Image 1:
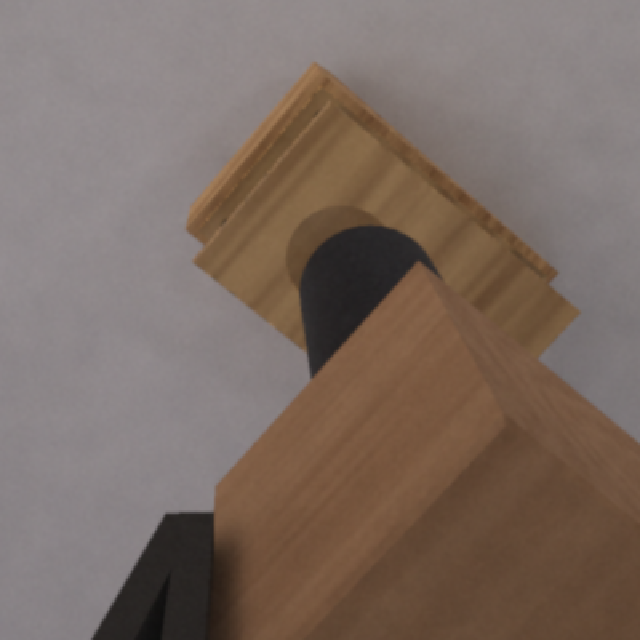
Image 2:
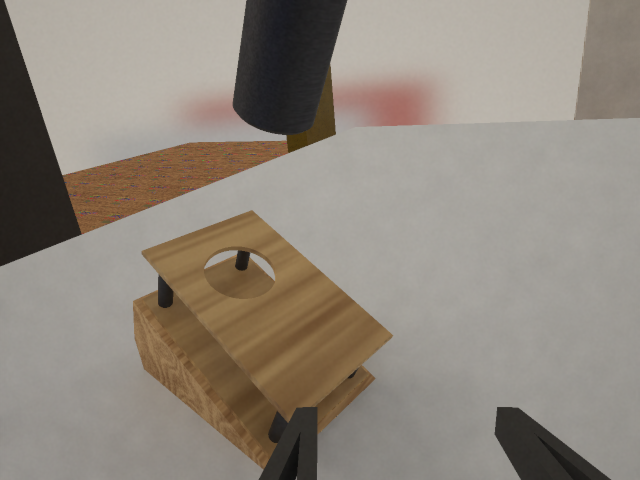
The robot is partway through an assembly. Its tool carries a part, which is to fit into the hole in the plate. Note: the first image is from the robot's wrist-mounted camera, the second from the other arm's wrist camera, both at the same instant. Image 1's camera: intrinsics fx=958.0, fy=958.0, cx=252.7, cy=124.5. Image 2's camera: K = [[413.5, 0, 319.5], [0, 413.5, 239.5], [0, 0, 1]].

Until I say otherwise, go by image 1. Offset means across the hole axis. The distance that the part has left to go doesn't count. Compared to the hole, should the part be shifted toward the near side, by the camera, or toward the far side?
Toward the far side, 10.4 mm.
